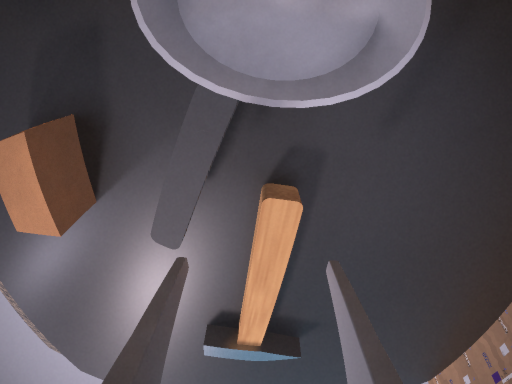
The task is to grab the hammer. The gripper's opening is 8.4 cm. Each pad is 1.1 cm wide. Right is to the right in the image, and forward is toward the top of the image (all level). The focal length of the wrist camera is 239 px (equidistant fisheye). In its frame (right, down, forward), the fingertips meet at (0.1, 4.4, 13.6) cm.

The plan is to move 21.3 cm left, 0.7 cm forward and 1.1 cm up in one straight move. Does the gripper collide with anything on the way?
No
